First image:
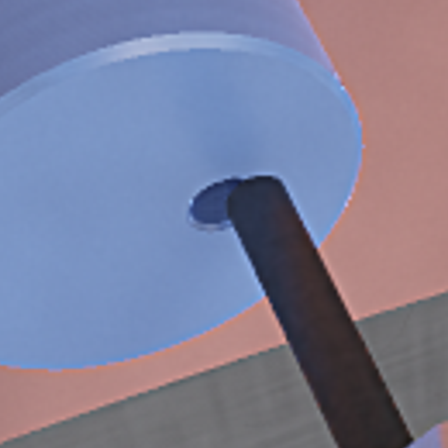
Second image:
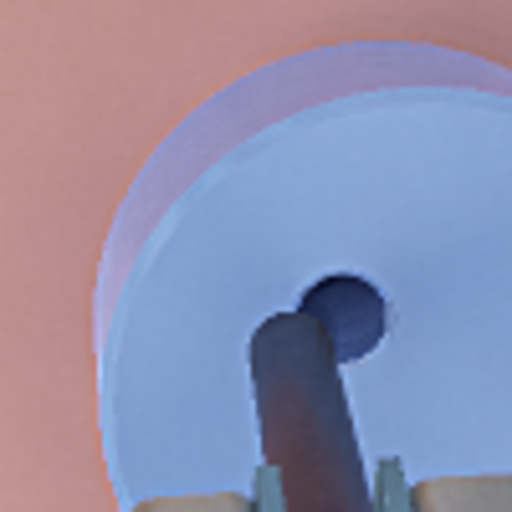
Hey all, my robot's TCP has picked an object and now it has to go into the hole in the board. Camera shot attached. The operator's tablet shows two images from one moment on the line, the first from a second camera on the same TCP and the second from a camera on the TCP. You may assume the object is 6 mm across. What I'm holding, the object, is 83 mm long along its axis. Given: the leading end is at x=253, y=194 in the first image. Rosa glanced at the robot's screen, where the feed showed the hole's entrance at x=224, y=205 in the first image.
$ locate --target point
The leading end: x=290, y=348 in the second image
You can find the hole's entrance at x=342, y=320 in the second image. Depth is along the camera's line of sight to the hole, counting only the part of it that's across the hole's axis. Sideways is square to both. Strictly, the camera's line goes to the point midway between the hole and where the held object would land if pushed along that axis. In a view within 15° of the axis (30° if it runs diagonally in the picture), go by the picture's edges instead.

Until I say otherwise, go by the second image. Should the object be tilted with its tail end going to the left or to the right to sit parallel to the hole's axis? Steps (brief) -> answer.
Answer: Leading end at x=290, y=348
20 mm back along its center line: x=310, y=452
If it were straight, that would be at x=323, y=440
The difference has a component of 16.0 px to the left
At about 16.0 px/mm, that's 16.0 / 16.0 = 1.0 mm
Its tail end leans asin(1.0 / 20) = 3° that way, so its leading end points to the right
=> Right
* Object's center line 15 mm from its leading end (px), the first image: x=310, y=309
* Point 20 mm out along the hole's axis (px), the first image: x=296, y=366
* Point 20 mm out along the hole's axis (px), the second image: x=382, y=407
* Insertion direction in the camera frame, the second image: [-0.09, -0.46, 0.88]
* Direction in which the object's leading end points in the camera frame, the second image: [-0.05, -0.49, 0.87]
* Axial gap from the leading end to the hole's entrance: 2.5 mm
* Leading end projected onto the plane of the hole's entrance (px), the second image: x=287, y=338
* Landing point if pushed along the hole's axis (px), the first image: x=244, y=175
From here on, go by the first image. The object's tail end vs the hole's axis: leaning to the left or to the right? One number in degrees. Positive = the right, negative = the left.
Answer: 1
